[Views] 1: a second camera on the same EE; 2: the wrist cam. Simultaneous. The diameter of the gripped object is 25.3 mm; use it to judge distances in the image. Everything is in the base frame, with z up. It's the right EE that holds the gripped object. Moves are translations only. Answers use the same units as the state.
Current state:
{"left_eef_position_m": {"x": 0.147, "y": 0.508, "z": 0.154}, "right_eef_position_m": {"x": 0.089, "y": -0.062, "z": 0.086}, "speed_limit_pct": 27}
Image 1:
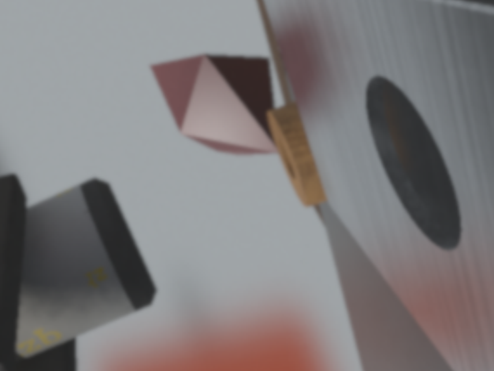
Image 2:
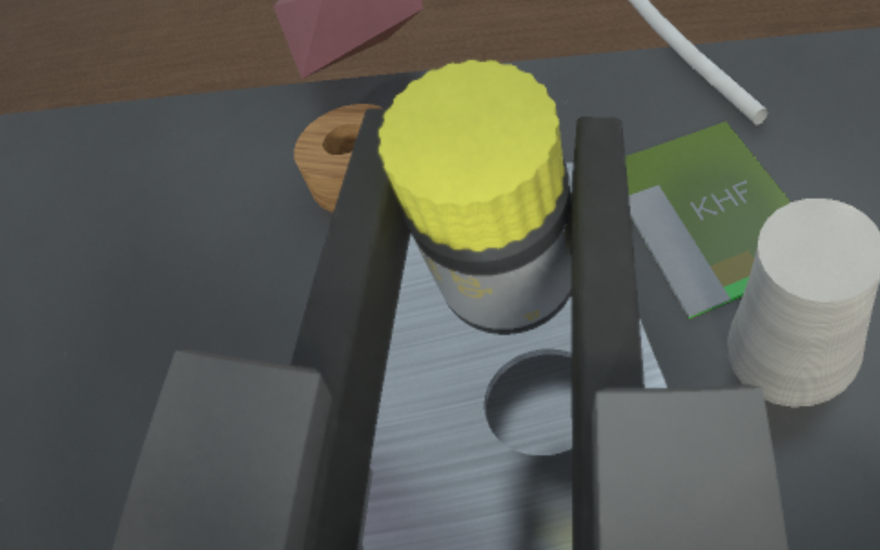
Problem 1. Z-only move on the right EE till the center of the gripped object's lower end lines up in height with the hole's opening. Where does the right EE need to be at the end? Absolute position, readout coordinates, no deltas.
{"x": 0.089, "y": -0.062, "z": 0.042}
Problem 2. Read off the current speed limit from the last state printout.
27%
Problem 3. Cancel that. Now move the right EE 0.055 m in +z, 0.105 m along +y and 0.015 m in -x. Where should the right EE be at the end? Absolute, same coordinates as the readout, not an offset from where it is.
{"x": 0.074, "y": 0.043, "z": 0.141}
